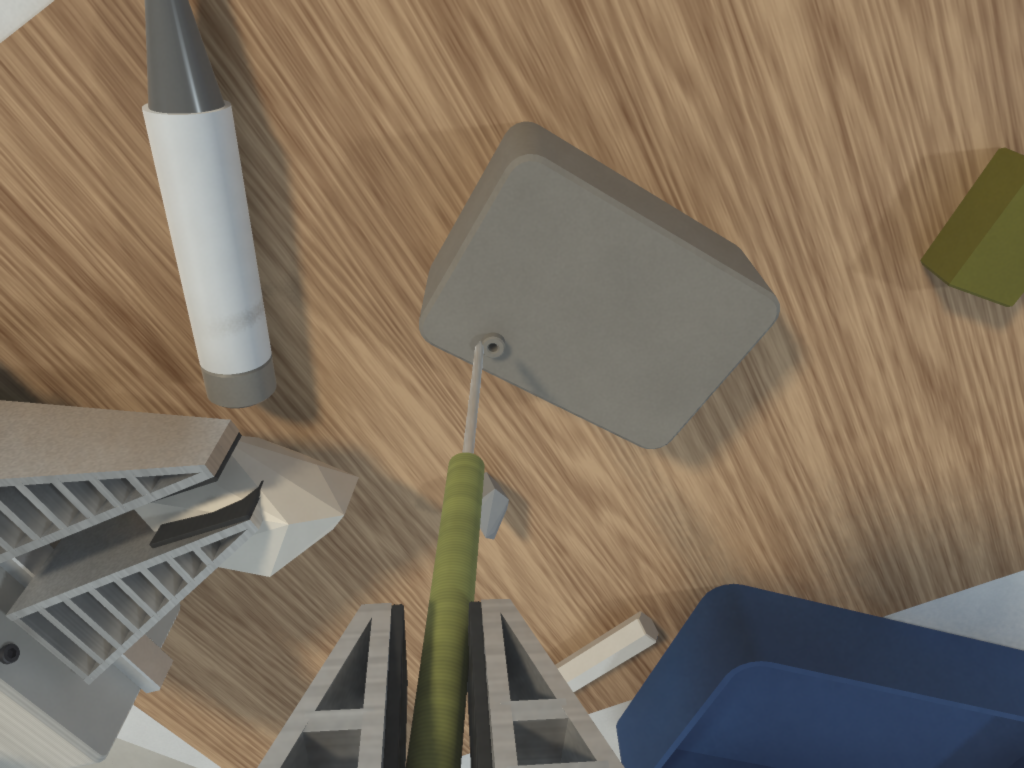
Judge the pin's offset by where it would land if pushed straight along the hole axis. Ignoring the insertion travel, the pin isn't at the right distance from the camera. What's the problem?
It's too close to the camera.

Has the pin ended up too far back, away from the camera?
No

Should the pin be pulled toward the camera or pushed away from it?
pushed

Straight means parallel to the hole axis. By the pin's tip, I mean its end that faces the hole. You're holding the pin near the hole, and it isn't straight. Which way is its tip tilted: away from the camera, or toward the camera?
toward

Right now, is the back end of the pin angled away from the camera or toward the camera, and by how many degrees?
Away from the camera, 3 degrees

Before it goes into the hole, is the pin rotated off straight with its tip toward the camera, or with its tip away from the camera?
It's rotated with its tip toward the camera.

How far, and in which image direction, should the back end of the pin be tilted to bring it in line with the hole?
2° to the right

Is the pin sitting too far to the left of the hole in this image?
Yes

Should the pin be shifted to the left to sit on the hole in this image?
No

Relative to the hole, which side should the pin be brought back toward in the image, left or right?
Right
